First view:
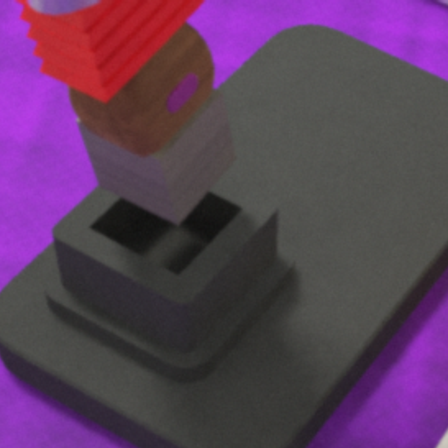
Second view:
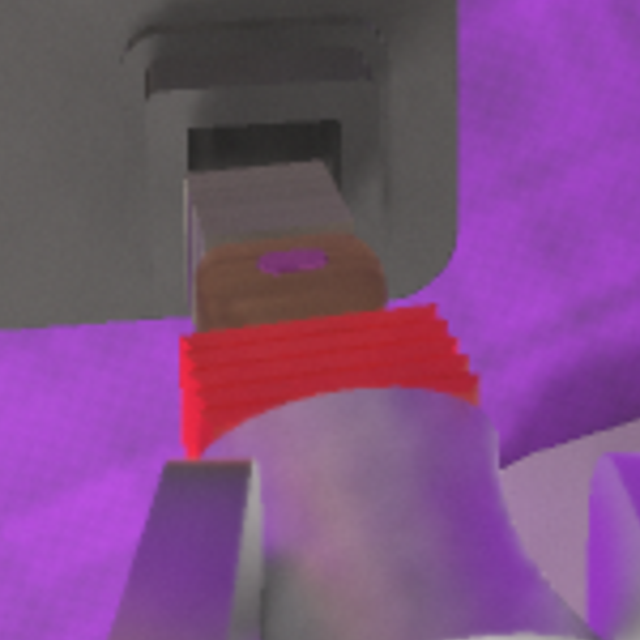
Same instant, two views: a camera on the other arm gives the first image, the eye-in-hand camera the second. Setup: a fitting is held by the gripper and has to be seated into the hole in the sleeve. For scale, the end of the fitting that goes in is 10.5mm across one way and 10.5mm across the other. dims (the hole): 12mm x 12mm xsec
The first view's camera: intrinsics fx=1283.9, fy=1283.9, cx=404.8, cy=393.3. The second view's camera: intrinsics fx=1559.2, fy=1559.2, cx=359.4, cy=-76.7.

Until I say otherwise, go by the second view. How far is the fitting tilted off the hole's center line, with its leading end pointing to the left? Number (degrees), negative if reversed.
7
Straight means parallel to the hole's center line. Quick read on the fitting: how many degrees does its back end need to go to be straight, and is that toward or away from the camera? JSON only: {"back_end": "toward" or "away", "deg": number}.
{"back_end": "toward", "deg": 4}
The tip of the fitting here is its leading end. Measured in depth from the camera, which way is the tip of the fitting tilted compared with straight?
Toward the camera
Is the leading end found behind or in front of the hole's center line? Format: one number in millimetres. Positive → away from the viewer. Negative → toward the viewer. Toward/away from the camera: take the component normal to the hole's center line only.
0.2
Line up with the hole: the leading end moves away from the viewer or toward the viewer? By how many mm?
0.2 mm toward
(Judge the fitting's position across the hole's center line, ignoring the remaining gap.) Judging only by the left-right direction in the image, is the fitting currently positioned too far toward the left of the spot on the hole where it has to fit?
Yes
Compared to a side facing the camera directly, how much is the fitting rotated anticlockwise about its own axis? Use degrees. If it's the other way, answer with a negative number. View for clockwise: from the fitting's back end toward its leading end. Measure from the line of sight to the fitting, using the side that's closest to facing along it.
-19
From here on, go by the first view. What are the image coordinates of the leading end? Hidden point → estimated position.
(168, 175)
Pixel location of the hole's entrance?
(166, 217)
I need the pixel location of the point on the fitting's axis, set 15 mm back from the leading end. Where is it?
(140, 73)
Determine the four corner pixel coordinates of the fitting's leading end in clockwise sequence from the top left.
(159, 128), (233, 162), (178, 225), (103, 188)
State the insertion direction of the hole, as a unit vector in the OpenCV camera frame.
[-0.09, 0.58, 0.81]
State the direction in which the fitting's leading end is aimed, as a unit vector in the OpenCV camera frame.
[0.03, 0.52, 0.85]
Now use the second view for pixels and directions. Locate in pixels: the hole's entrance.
(266, 195)
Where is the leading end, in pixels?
(252, 227)
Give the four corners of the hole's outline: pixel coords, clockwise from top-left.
(186, 128), (340, 119), (343, 260), (193, 271)
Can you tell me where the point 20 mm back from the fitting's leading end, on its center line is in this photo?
(309, 370)
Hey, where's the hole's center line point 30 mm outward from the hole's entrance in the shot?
(299, 388)
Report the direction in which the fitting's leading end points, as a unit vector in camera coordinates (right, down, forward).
[-0.25, -0.27, 0.93]
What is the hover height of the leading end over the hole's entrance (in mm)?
5.2
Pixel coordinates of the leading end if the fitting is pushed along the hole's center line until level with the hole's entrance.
(249, 200)
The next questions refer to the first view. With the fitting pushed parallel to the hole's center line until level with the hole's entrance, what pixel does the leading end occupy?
(171, 209)
